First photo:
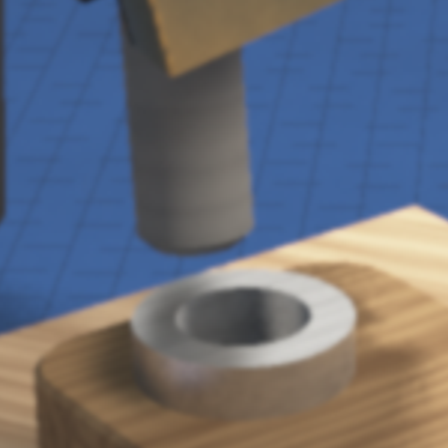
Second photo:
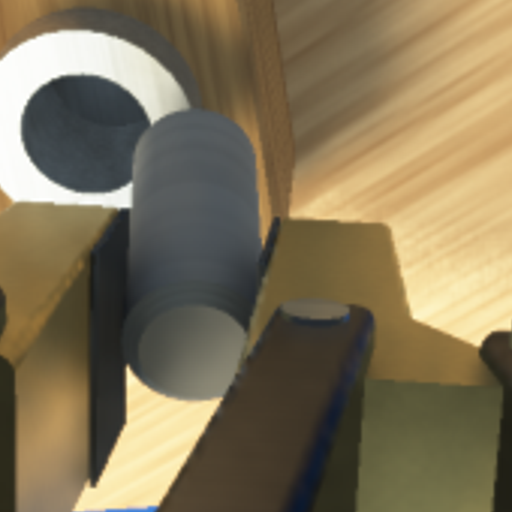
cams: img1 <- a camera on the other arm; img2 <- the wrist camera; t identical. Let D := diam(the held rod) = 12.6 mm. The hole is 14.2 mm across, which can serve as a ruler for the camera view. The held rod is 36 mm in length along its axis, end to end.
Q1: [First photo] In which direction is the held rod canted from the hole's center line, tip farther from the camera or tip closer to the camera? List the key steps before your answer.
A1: Tip at (196, 241)
10 mm back along its center line: (189, 153)
If it were straight, that would be at (193, 156)
The difference has a component of 3.4 px farther from the camera
At about 3.57 px/mm, that's 3.4 / 3.57 = 1.0 mm
Its tail end leans asin(1.0 / 10) = 6° that way, so its tip points closer to the camera
Final answer: Closer

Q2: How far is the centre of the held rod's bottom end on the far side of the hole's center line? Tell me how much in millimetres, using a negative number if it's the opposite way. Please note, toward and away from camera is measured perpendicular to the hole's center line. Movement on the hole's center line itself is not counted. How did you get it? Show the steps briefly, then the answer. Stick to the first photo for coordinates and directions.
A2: The first photo: tip at (196, 241), hole at (243, 316)
The second photo: tip at (195, 157), hole at (86, 135)
Let g be the gap along the axis, d the offset away from the first photo's camera, and s the offset to the right in the first photo
s ≈ -4.8 mm
In the first photo it looks 8.2 mm out along the axis: 0.9 g + 0.44 d = 8.2
In the second photo it looks 11.2 mm across the axis (right is positive): 1.0 d - 0.07 s = 11.2
Solving: g = 3.8 mm, d = 10.9 mm
Final answer: 10.9

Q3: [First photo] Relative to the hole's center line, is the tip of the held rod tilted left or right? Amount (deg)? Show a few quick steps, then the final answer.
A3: Tip at (196, 241)
10 mm back along its center line: (189, 153)
If it were straight, that would be at (193, 156)
The difference has a component of 4.0 px left
At about 9.4 px/mm, that's 4.0 / 9.4 = 0.4 mm
Its tail end leans asin(0.4 / 10) = 2° that way, so its tip points right
Final answer: 2° right
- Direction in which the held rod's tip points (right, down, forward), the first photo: [0.04, 0.96, 0.29]
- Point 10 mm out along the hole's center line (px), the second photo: (70, 179)
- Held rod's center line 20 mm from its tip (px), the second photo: (194, 257)
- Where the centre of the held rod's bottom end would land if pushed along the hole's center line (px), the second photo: (198, 141)
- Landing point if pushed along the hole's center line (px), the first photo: (197, 273)
